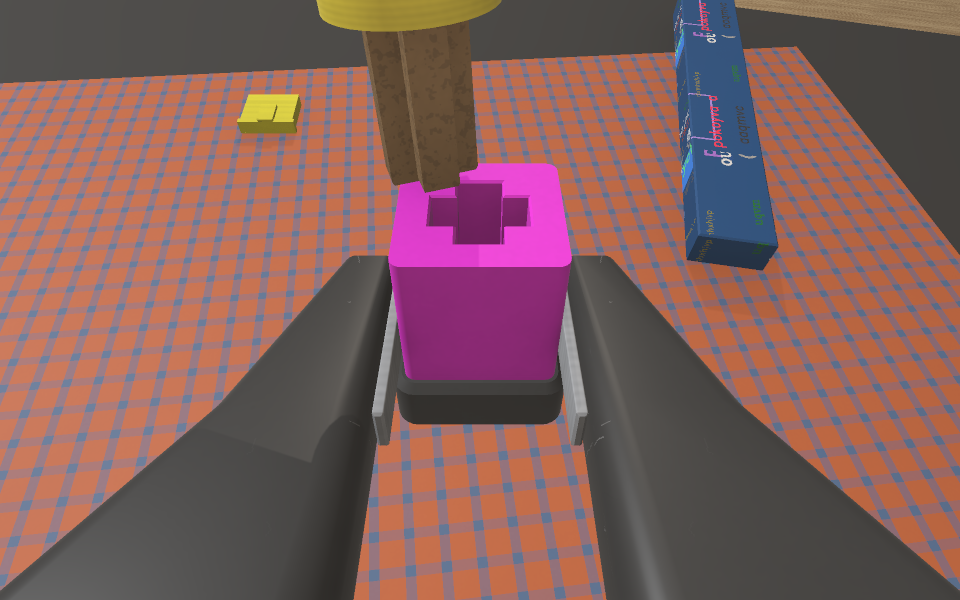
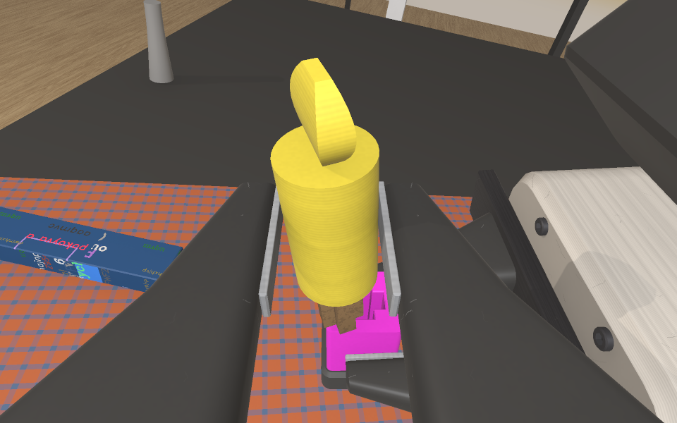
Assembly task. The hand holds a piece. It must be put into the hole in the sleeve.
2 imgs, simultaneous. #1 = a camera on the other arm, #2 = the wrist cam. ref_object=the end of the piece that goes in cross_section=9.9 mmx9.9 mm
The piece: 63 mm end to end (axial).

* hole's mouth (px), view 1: (479, 210)
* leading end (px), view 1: (432, 169)
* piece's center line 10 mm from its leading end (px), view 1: (421, 83)
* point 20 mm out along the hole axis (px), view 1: (479, 21)
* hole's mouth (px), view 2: (362, 300)
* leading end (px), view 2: (341, 315)
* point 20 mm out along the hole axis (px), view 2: (367, 246)
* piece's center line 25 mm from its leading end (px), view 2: (334, 249)
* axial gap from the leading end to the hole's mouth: 2 mm
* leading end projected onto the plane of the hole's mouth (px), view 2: (341, 318)
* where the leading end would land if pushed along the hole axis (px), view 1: (432, 181)

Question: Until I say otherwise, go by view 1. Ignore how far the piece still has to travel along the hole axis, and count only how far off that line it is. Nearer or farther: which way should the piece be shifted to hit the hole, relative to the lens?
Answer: Nearer

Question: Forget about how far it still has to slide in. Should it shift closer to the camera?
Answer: Yes

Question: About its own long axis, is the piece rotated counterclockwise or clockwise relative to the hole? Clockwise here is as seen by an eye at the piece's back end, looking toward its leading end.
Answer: counterclockwise

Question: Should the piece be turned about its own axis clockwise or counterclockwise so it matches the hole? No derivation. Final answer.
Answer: clockwise

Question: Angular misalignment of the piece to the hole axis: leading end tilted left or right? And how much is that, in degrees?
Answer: 3° right

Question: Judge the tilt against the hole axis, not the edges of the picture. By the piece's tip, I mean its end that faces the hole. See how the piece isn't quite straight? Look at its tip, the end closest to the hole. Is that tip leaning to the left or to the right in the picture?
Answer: Right

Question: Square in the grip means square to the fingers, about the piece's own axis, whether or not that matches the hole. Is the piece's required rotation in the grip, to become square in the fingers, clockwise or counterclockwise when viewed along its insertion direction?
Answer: Clockwise

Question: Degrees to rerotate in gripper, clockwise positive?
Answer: +17°

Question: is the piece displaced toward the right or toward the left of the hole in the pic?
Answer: toward the left

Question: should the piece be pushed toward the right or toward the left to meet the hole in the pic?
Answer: toward the right

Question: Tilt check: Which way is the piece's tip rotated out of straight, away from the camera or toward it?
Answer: The tip is rotated 4° toward the camera.

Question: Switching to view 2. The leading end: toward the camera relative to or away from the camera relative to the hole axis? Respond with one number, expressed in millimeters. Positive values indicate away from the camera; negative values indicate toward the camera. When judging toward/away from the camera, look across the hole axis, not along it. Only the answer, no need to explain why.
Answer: -6

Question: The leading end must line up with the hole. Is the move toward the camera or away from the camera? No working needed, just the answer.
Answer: away
